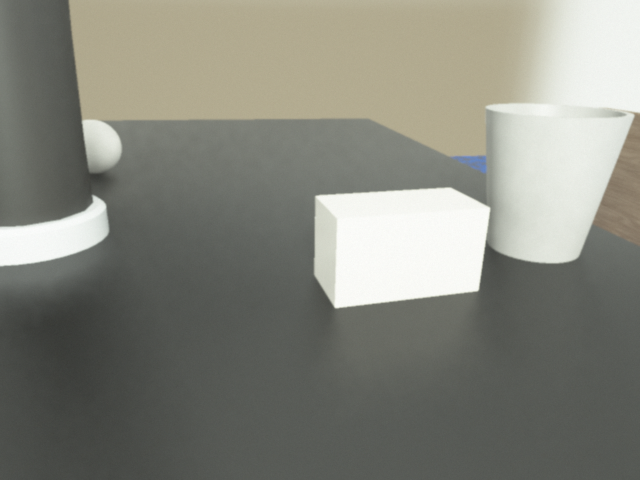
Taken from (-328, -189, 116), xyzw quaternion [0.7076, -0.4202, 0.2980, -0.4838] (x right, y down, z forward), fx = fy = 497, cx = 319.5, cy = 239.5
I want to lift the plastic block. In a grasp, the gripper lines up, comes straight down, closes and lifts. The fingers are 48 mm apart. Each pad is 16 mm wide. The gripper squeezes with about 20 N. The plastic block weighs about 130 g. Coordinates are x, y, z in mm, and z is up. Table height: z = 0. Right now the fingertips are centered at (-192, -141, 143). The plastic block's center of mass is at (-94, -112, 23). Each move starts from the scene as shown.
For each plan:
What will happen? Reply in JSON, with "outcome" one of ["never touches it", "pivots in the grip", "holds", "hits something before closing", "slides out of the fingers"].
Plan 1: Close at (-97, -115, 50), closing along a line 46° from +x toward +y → {"outcome": "never touches it"}
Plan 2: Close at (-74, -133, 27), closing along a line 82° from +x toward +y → {"outcome": "hits something before closing"}
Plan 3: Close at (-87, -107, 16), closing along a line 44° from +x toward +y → {"outcome": "hits something before closing"}
